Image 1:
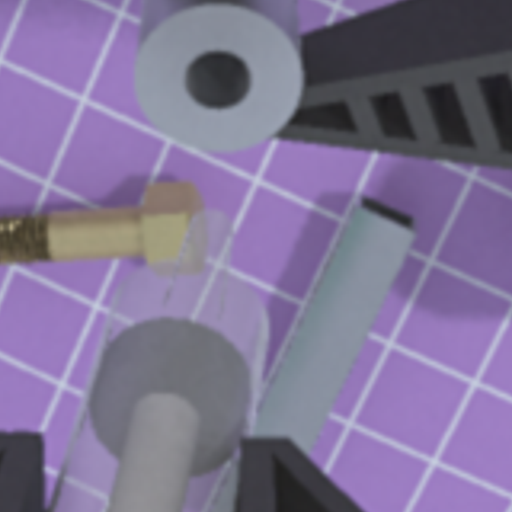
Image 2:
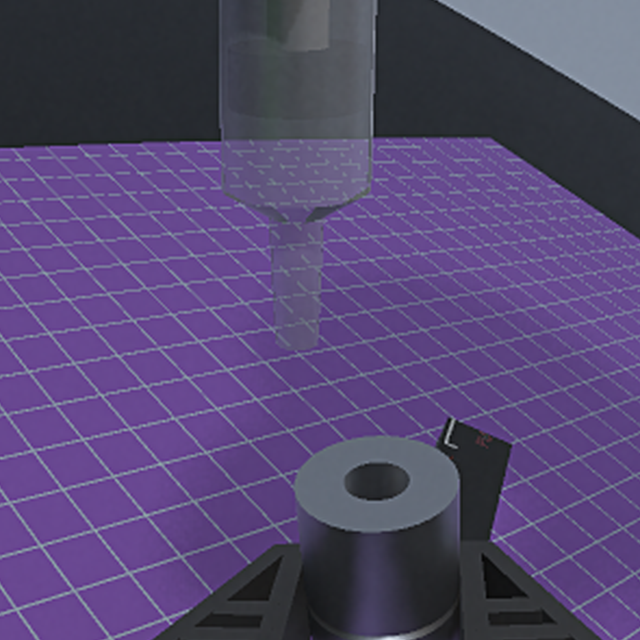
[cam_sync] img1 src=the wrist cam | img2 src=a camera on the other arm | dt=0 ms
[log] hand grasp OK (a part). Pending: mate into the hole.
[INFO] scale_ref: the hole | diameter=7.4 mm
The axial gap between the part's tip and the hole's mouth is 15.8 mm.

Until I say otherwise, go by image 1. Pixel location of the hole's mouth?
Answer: x=217, y=80

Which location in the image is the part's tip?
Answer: x=212, y=227

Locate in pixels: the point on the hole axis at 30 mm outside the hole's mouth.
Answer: x=213, y=234

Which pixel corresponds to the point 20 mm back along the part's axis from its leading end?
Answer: x=184, y=342

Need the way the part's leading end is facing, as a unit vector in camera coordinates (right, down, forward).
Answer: [0.10, -0.48, 0.87]

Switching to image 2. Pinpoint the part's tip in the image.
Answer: x=296, y=342

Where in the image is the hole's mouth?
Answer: x=376, y=481

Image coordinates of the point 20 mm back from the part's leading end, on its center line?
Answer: x=296, y=159

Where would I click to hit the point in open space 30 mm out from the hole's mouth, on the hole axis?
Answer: x=363, y=230

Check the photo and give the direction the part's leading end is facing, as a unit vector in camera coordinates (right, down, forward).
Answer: [-0.04, 0.93, 0.37]

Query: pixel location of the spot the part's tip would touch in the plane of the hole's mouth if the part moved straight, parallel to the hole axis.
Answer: x=307, y=463

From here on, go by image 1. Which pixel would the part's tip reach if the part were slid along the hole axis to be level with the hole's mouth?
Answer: x=214, y=148

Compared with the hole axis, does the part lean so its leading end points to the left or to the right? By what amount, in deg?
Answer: 6.4 degrees right

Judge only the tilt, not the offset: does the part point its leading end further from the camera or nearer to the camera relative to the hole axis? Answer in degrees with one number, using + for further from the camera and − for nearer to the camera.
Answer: +0.9

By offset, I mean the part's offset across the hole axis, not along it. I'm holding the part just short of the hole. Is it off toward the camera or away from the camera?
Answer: It's off away from the camera.

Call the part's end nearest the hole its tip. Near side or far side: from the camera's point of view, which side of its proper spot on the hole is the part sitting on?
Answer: Far side

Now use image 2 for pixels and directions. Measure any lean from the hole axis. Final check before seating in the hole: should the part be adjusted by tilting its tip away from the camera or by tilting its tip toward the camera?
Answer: It should be adjusted by tilting its tip 5.2° away from the camera.

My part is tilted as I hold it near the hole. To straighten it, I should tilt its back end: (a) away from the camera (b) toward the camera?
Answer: b

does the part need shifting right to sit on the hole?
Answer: yes

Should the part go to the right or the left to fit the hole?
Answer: It should go to the right.
